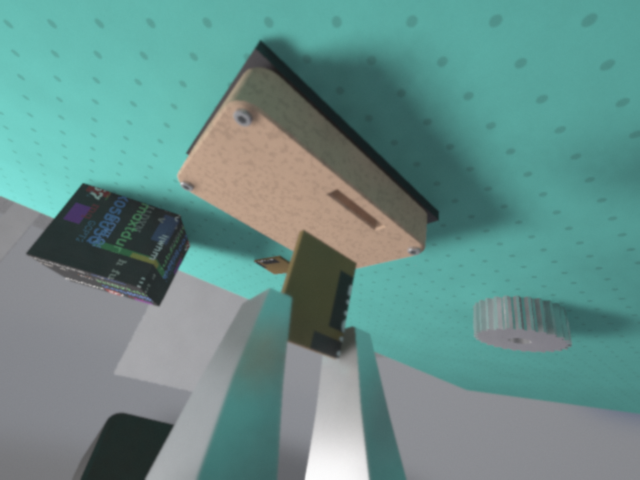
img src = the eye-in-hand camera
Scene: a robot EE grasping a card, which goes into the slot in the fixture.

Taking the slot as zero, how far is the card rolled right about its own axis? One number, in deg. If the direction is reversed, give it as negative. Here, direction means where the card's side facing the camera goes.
0
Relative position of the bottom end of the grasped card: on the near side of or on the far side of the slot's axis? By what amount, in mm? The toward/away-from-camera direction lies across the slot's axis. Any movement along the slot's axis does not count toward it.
Near side, 7.0 mm
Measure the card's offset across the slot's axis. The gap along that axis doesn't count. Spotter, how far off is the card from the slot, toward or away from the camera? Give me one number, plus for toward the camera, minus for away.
+7.0 mm
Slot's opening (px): (357, 211)
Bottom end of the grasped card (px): (329, 247)
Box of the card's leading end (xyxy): [299, 228, 357, 263]
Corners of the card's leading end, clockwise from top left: (299, 230), (303, 228), (357, 262), (352, 263)
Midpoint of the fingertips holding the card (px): (310, 317)
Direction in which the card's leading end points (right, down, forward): [0.23, -0.85, 0.47]
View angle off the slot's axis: 55°
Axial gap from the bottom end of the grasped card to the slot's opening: 21.3 mm
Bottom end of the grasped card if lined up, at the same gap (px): (347, 260)
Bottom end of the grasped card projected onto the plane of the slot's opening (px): (342, 196)
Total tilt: 0°
